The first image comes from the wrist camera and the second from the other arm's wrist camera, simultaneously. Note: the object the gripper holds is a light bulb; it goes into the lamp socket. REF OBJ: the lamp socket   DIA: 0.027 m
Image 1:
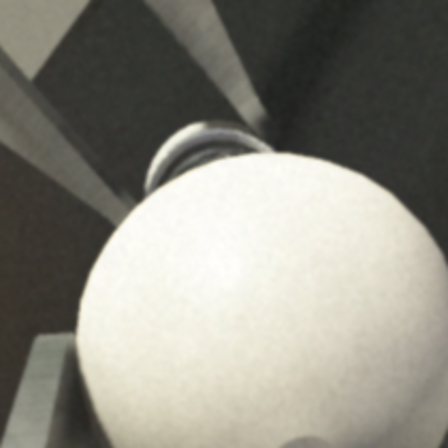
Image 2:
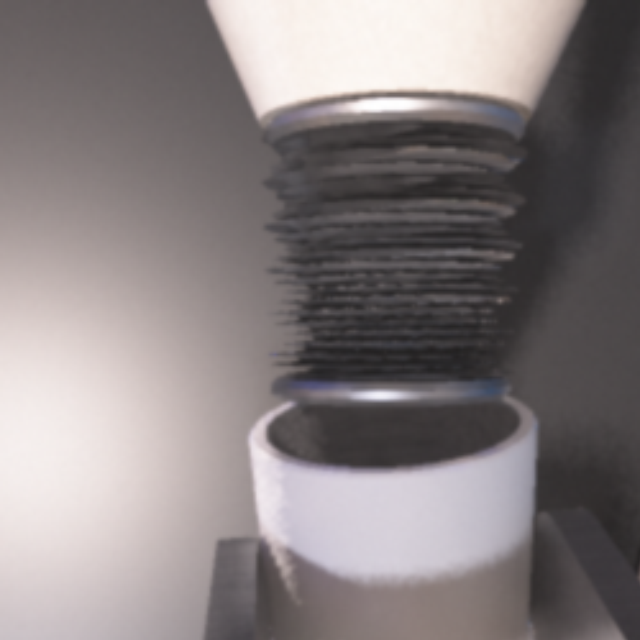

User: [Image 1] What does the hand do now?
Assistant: Tilt the light bulb's rear end 5° left and 12° up in the image, pivoting on its leading end. Then push it straight in.
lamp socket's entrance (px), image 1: (220, 210)
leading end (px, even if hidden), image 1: (220, 211)
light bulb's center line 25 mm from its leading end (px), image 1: (236, 260)
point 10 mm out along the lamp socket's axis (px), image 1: (221, 216)
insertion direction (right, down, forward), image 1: [0.01, -0.33, 0.94]
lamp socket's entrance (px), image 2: (390, 422)
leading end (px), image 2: (389, 397)
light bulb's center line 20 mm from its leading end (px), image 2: (392, 189)
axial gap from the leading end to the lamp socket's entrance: 2.8 mm
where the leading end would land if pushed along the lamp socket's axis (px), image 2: (390, 422)
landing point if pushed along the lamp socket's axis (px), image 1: (220, 209)
